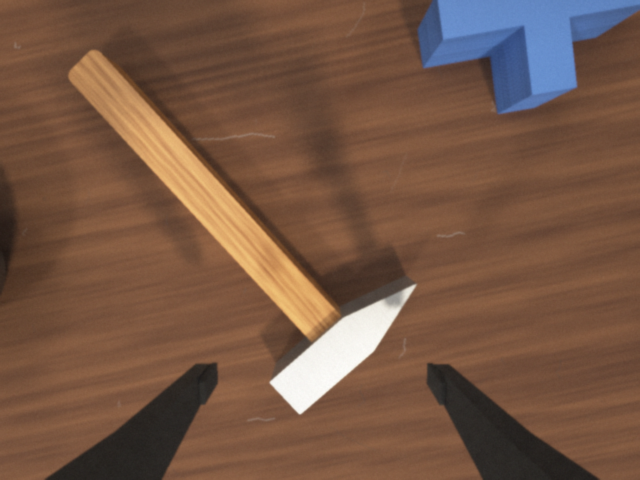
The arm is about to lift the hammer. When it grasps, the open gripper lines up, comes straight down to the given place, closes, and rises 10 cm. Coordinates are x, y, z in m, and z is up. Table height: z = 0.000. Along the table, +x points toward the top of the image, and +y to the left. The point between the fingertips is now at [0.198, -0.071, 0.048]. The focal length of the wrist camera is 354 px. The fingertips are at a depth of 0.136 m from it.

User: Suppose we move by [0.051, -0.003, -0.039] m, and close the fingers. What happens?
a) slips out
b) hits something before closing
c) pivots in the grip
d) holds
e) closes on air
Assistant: b

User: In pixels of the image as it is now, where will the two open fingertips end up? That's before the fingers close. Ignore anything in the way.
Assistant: [246, 234] and [412, 234]
